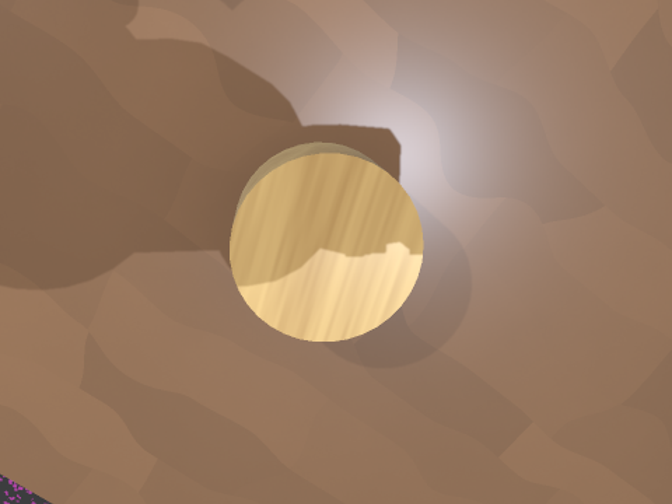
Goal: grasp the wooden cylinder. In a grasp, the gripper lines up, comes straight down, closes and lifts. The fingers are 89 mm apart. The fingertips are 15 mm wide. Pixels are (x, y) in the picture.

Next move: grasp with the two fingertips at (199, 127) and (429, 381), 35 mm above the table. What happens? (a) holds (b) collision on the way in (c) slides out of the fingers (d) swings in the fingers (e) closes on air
e
